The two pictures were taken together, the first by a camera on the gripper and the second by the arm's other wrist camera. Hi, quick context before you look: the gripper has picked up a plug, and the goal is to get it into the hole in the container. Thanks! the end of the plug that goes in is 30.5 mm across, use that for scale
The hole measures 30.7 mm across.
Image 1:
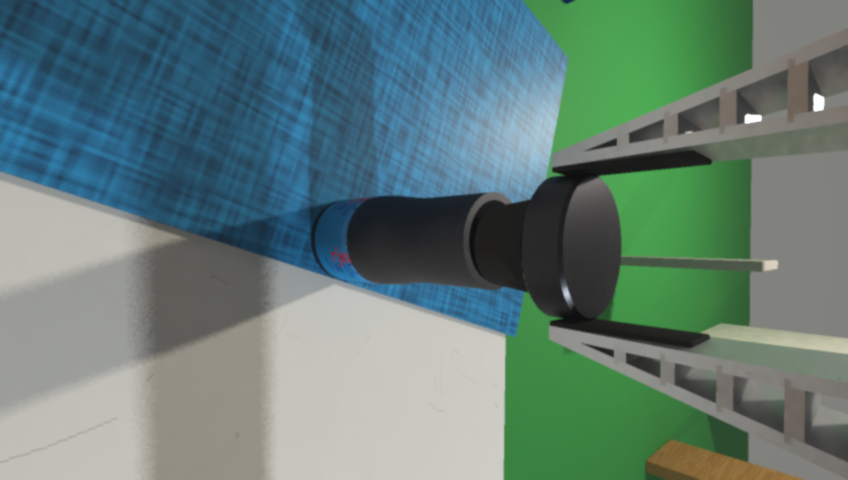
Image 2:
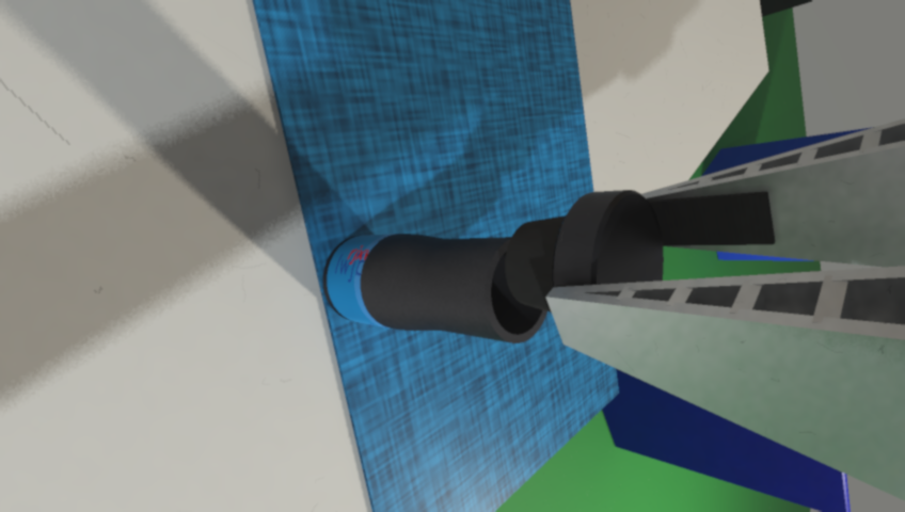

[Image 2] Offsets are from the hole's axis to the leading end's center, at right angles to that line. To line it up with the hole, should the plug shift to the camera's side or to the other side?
the other side
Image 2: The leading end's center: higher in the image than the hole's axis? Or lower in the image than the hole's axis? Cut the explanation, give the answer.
Higher
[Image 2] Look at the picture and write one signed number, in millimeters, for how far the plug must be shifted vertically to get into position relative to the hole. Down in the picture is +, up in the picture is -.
+9 mm
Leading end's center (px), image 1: (498, 245)
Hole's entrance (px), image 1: (495, 241)
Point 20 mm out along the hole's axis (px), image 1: (543, 241)
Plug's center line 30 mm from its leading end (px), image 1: (584, 247)
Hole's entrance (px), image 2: (520, 289)
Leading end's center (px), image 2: (531, 263)
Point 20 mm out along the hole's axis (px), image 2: (571, 293)
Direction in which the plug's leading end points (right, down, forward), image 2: [-0.71, -0.04, 0.70]
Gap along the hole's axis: 10 mm
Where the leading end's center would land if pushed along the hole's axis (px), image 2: (506, 262)
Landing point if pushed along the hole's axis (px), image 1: (474, 245)
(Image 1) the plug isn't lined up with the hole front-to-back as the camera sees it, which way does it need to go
back, away from the camera
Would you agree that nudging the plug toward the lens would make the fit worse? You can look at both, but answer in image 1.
Yes
